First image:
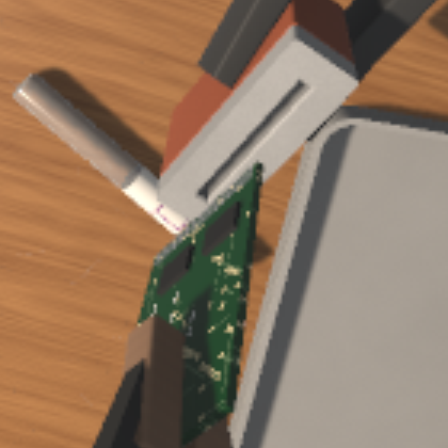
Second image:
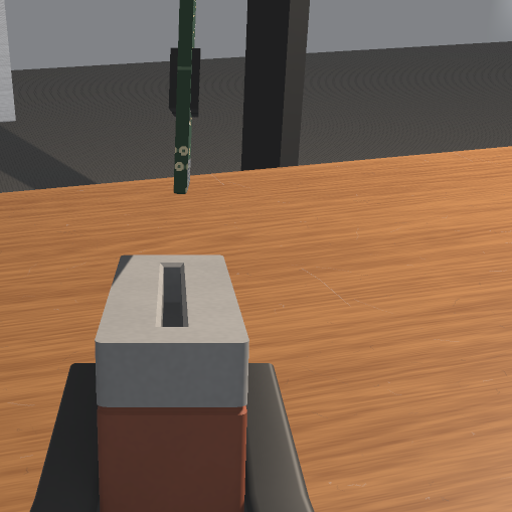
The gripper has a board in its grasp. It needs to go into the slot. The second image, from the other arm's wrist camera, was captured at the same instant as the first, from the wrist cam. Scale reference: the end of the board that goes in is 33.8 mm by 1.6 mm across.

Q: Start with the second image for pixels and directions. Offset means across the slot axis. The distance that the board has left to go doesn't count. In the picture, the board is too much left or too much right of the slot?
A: Too much right
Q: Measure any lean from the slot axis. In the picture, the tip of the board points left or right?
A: left
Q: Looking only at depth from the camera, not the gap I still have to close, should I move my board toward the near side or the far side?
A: Toward the near side.
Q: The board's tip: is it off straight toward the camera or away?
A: Toward, by 4.0°.
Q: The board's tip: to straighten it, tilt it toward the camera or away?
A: Away, by 4.0°.
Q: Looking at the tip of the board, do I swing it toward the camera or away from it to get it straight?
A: Away
